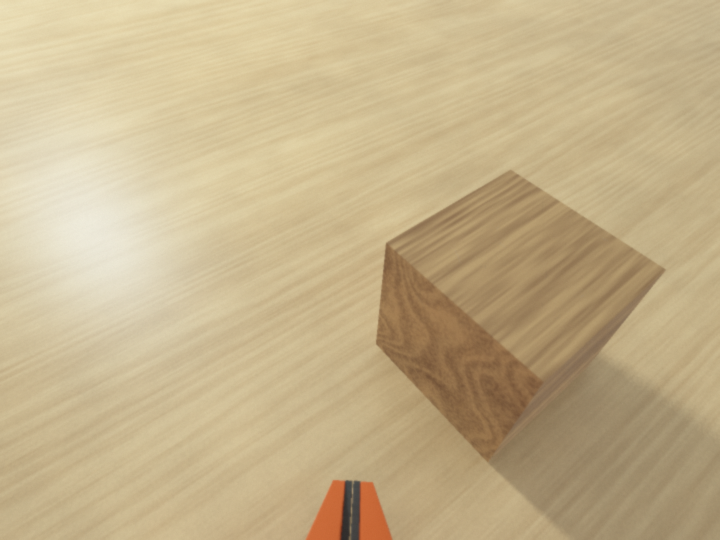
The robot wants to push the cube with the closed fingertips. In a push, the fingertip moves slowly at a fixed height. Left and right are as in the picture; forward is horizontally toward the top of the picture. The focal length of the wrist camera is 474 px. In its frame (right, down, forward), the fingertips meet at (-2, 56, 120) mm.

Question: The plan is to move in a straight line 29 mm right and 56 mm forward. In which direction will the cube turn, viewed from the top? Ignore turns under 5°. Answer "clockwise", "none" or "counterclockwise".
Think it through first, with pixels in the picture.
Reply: The push goes from (352, 491) to (441, 312).
In the picture, it goes mostly up.
The center of mass is at (499, 312). Projected to the push's height, it's at (487, 340).
The push's line passes left of the center of mass.
Pushing up, left of the center of mass, turns it clockwise.
Answer: clockwise
